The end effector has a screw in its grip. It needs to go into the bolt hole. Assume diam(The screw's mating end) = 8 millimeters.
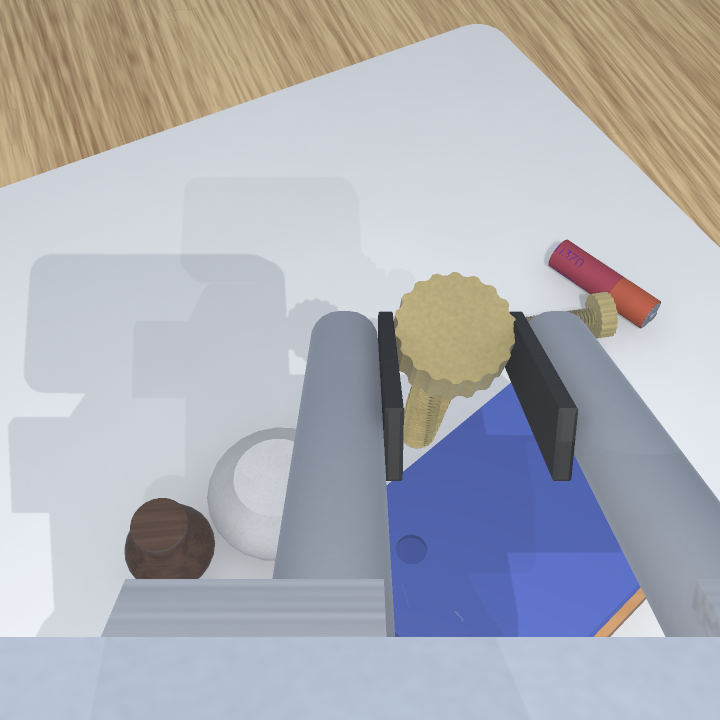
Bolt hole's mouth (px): (411, 549)
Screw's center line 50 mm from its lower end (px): (453, 332)
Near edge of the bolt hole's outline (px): (409, 564)
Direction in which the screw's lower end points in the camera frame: [-0.06, 0.39, 0.92]

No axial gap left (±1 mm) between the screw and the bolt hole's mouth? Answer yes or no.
No
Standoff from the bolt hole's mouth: 69.8 mm
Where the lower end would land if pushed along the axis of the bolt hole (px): (403, 551)

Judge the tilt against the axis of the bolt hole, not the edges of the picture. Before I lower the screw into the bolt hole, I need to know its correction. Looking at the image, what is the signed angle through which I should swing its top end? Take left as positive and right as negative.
5°

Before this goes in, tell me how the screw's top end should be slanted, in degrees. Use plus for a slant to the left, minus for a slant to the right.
+5°

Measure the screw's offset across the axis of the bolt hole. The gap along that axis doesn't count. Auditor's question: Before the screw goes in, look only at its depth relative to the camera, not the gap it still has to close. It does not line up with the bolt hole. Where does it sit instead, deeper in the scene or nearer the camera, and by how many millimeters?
Nearer the camera, 1.0 mm

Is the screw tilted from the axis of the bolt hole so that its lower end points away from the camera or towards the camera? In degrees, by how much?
Away, 10 degrees

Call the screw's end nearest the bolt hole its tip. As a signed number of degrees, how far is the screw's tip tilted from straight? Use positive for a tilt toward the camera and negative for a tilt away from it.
-10°
